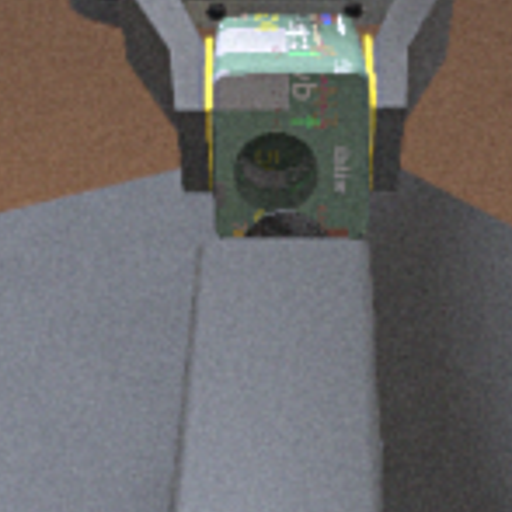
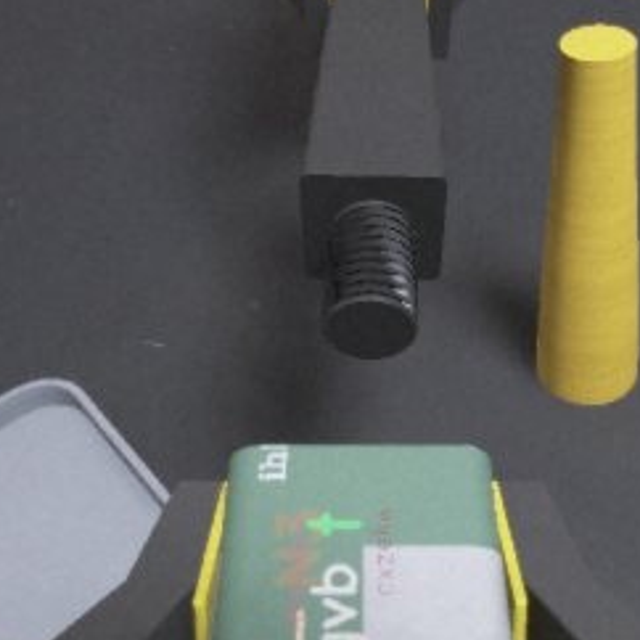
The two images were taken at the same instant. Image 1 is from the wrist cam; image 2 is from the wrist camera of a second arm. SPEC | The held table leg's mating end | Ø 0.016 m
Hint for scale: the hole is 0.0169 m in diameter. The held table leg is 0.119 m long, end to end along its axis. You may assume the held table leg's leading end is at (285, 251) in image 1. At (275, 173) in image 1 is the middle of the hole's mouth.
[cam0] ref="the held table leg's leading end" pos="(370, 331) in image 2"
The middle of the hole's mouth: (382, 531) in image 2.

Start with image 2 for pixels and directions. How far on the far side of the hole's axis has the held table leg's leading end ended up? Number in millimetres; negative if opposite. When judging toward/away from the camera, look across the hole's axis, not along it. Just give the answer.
1
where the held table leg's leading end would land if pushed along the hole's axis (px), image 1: (282, 177)
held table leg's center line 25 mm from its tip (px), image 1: (284, 320)
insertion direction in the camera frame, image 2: [0.00, 0.68, -0.74]
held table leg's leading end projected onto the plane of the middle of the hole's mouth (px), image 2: (372, 535)
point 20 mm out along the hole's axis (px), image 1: (276, 212)
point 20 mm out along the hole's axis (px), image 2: (380, 406)
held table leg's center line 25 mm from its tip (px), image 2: (372, 225)
